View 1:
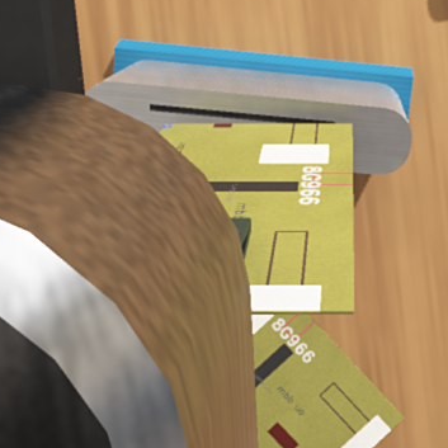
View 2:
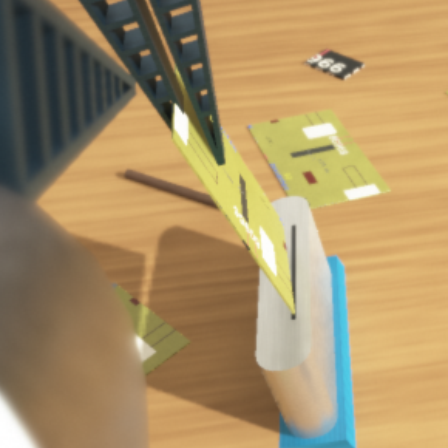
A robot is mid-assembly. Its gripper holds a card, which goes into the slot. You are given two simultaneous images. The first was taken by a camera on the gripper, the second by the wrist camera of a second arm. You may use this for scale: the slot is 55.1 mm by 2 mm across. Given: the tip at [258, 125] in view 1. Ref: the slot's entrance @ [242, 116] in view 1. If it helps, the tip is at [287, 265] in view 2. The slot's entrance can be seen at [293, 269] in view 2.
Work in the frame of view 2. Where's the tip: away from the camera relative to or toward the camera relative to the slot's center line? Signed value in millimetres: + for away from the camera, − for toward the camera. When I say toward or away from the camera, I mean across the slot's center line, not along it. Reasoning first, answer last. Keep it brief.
View 2: tip at [287, 265], slot at [293, 269]
View 1: tip at [258, 125], slot at [242, 116]
Let g be the gap along the axis, d the offset away from view 2's camera, and s the offset to the right in view 2
s ≈ -1.7 mm
In view 2 it looks 2.1 mm out along the axis: 0.75 g + 0.67 d = 2.1
In view 1 it looks 5.2 mm across the axis (right is positive): -0.76 d - 0.65 s = 5.2
Solving: g = 7.6 mm, d = -5.4 mm
So: -5.4
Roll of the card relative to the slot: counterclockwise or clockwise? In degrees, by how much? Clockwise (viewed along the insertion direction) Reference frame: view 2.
counterclockwise, 6 degrees
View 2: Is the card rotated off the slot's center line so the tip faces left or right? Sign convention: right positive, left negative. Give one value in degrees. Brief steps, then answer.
Tip at [287, 265]
50 mm back along its center line: [226, 173]
If it were straight, that would be at [250, 165]
The difference has a component of 24.9 px left
At about 2.84 px/mm, that's 24.9 / 2.84 = 8.8 mm
Its tail end leans asin(8.8 / 50) = 10° that way, so its tip points right
So: 10
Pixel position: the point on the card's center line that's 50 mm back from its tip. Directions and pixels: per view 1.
[234, 213]
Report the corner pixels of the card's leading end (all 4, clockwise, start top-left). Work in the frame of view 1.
[169, 123], [347, 123], [347, 126], [170, 126]
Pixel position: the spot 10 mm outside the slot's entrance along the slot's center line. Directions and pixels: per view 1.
[238, 124]
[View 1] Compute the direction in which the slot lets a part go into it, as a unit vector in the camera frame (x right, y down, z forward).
[-0.02, -0.30, 0.95]
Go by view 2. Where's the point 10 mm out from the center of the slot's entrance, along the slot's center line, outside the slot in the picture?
[287, 251]
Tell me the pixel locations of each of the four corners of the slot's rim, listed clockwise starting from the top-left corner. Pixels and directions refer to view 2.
[291, 225], [296, 225], [296, 318], [290, 319]
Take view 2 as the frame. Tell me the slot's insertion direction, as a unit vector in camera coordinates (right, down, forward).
[0.28, 0.71, 0.64]
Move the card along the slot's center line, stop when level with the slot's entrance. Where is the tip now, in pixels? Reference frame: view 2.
[292, 279]
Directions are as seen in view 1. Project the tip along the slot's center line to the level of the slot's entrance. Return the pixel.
[261, 119]
